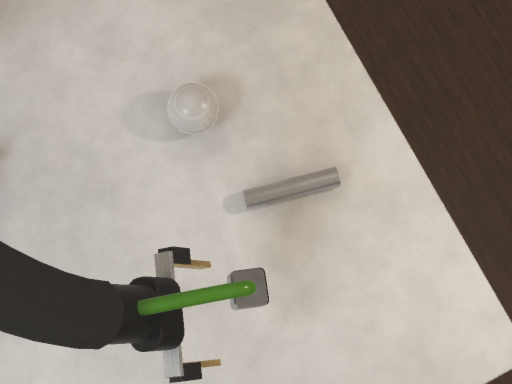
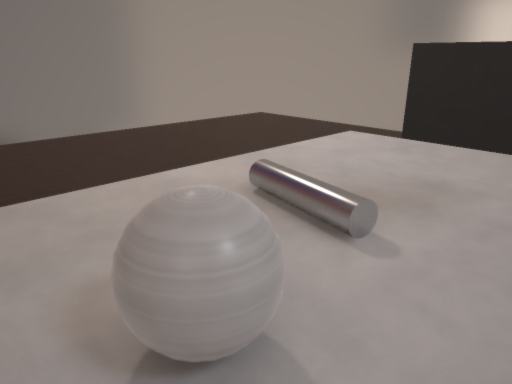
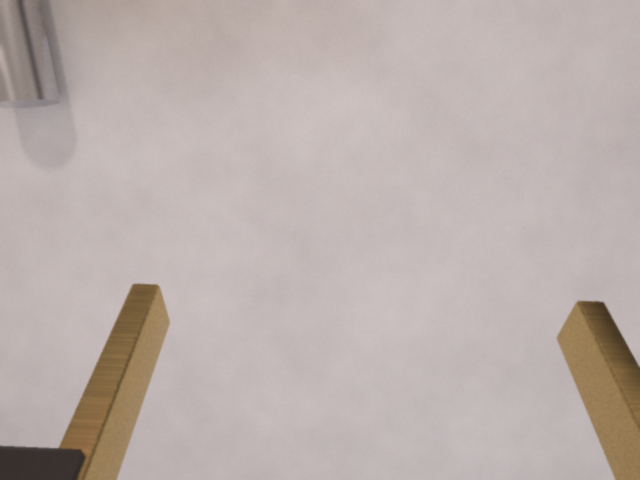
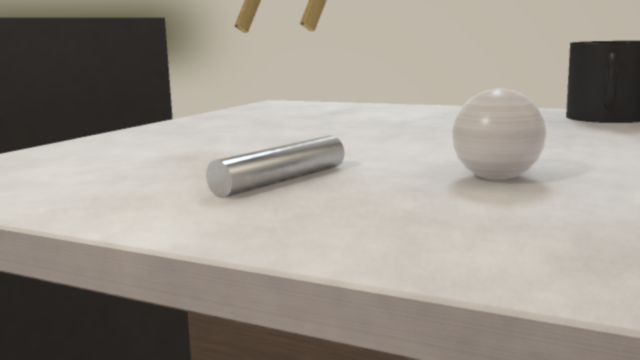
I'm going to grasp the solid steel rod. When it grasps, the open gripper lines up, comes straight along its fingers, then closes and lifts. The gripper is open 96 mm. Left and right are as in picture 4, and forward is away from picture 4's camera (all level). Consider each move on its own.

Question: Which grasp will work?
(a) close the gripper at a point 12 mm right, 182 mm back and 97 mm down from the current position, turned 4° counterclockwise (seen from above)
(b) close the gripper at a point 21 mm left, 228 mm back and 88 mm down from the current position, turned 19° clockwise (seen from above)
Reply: (a)

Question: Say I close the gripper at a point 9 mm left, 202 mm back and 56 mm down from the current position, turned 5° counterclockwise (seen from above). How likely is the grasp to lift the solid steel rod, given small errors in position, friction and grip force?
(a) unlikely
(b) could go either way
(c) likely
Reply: a

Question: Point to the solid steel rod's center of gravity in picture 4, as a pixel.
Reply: (280, 163)

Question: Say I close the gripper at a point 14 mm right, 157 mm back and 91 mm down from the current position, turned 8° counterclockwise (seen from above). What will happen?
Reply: It's held firmly, and lifts cleanly.

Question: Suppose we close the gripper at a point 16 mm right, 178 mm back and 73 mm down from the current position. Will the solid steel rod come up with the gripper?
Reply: No

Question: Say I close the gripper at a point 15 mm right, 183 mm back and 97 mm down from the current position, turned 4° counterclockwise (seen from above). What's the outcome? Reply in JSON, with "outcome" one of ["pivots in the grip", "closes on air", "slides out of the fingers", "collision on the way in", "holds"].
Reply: {"outcome": "holds"}
